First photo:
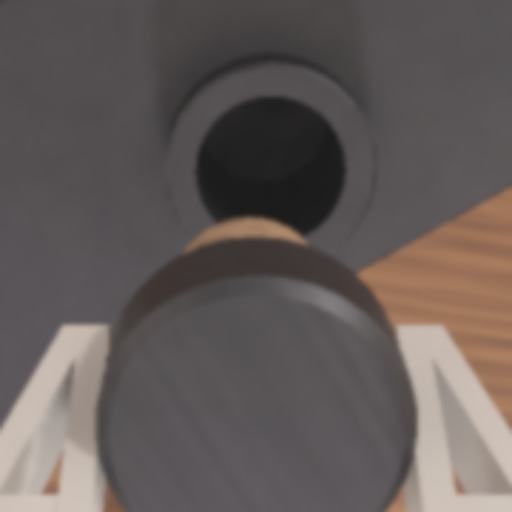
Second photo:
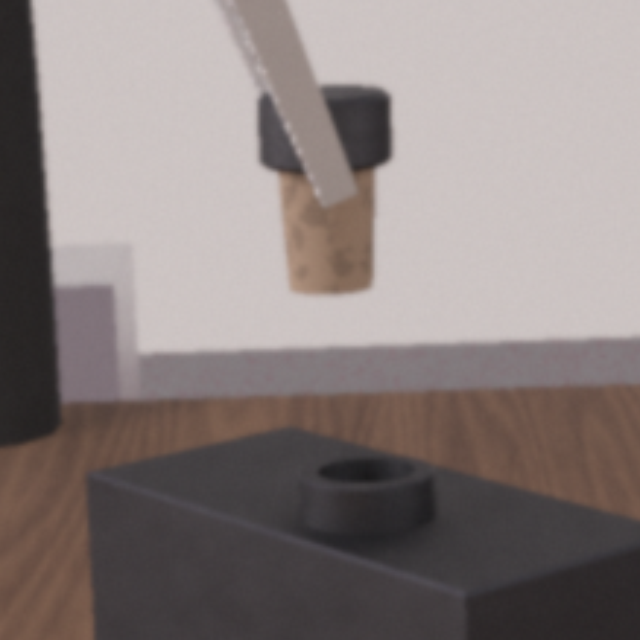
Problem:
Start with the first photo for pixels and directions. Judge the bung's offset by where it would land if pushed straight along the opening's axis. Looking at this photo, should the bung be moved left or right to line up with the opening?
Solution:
It should be moved right.
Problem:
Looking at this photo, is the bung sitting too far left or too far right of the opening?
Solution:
It's sitting too far left.
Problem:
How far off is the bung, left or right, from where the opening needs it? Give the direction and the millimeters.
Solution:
3 mm left
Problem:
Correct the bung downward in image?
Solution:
No
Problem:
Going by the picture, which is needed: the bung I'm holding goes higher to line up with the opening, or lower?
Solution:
higher
